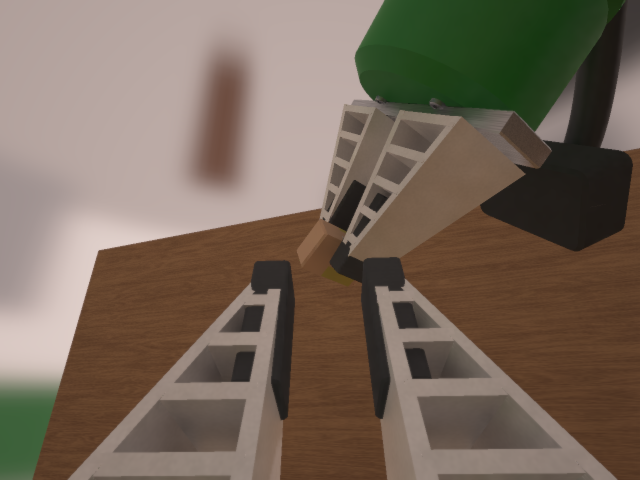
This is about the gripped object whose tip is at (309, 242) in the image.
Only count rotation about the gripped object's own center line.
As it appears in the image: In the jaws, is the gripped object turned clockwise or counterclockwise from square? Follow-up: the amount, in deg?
clockwise, 12°
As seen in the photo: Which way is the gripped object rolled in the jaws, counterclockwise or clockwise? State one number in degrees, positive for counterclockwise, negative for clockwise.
-12
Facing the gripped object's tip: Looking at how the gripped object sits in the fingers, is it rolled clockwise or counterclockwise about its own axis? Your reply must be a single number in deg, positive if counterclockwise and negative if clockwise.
-12
